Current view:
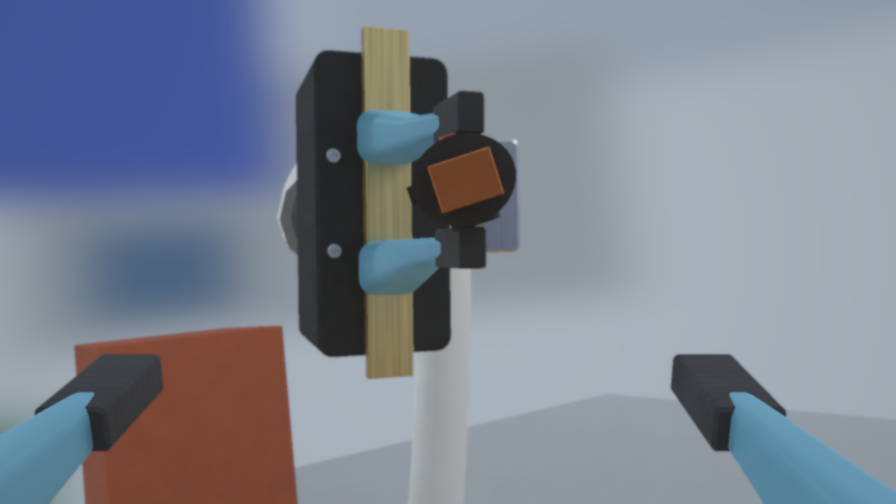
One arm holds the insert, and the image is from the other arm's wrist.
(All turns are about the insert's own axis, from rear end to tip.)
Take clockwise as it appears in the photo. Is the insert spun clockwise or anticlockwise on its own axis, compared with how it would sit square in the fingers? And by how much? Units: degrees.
Anticlockwise, 17°
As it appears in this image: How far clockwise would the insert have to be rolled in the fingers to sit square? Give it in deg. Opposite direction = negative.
17
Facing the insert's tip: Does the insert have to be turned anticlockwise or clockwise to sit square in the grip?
Clockwise
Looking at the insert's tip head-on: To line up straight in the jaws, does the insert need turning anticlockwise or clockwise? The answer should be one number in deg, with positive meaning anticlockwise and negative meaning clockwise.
-17
